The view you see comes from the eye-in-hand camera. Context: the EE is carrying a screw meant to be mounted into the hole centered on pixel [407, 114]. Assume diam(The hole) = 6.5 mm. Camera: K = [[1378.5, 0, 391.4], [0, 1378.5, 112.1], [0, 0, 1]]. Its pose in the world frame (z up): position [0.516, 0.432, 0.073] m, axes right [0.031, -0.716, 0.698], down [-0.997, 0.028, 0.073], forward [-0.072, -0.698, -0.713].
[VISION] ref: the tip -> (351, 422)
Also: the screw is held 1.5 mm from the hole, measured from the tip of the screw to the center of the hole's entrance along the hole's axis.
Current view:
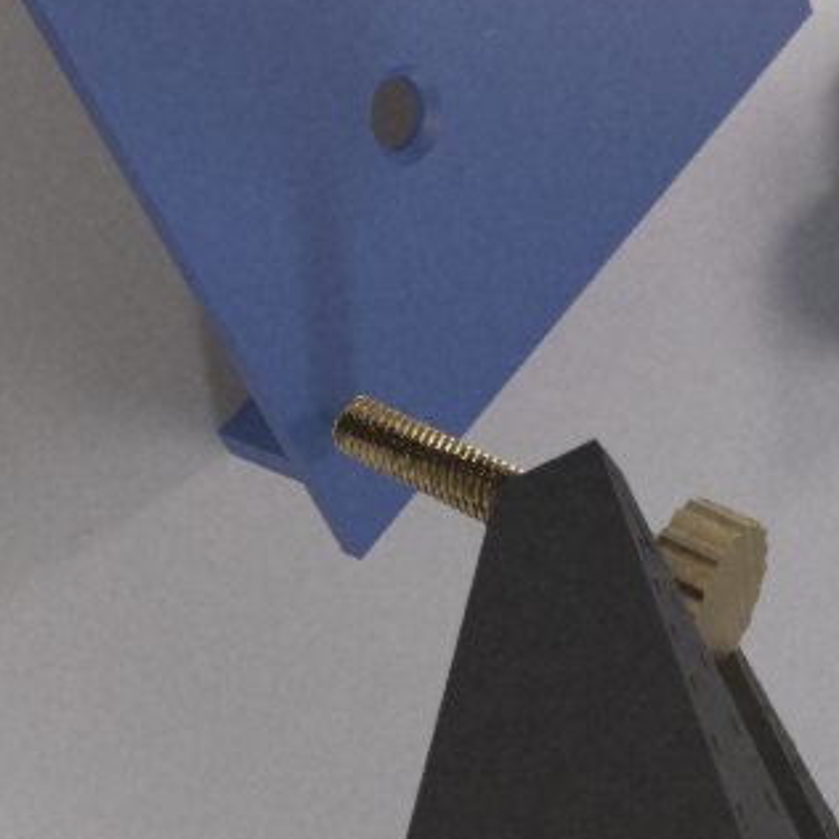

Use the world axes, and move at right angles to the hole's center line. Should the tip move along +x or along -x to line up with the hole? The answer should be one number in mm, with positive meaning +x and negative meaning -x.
+25
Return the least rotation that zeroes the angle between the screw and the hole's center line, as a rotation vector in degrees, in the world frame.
[-8, 10, 0]
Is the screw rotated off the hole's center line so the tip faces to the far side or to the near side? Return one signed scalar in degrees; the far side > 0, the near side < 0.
-10
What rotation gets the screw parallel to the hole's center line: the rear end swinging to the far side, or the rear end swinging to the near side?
Near side
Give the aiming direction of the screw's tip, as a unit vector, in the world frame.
[0.17, 0.14, -0.98]
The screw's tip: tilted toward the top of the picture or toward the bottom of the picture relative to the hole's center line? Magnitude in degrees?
Up, 7°
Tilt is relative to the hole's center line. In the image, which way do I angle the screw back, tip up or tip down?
Tip down
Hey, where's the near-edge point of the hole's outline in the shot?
(380, 106)
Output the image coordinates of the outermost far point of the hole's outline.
(432, 123)
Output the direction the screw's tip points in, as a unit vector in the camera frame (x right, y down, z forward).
[-0.77, -0.24, 0.59]
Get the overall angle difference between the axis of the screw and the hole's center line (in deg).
13°
